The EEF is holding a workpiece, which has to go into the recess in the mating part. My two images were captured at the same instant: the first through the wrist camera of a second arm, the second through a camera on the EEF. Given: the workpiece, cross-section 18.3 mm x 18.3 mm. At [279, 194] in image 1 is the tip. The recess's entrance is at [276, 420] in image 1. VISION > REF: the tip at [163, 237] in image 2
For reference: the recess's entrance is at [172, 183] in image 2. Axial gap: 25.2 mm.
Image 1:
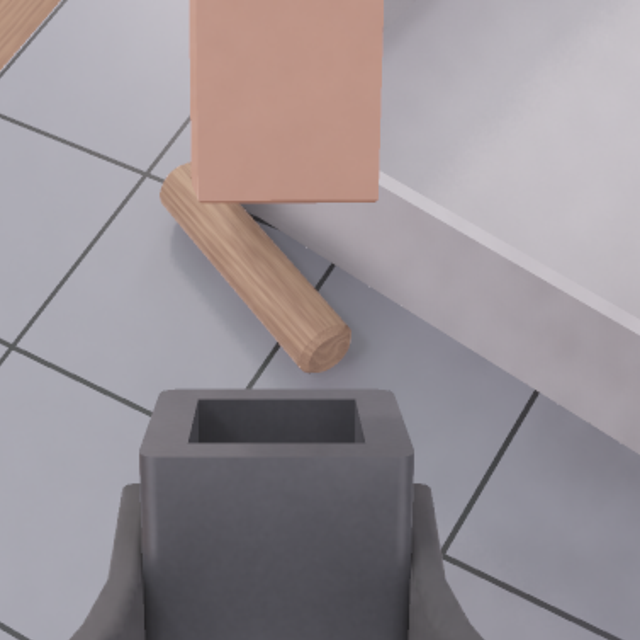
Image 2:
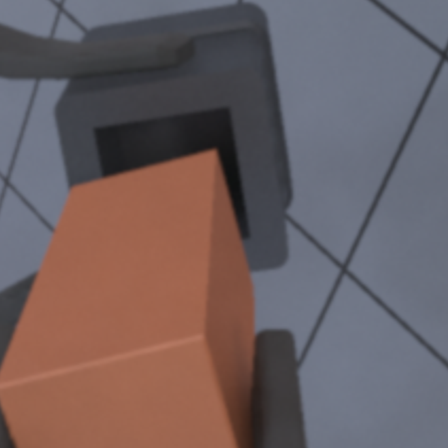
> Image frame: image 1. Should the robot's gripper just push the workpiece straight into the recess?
No. Turn the workpiece 6° clockwise, as seen from its rear end. Then slide it straight in.
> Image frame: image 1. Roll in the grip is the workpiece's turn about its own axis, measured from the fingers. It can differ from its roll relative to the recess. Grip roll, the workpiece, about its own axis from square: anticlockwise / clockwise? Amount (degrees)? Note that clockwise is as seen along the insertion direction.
anticlockwise, 17°
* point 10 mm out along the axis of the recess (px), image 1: [276, 333]
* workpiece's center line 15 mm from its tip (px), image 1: [280, 48]
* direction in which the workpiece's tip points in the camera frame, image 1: [0.00, 0.96, 0.29]
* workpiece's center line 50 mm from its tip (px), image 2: [139, 389]
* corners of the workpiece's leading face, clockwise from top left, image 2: [72, 186], [216, 148], [254, 287], [113, 322]
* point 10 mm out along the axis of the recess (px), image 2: [169, 202]
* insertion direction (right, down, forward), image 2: [0.05, -0.30, 0.95]
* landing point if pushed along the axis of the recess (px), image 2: [172, 186]
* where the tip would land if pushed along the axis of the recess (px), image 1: [279, 420]
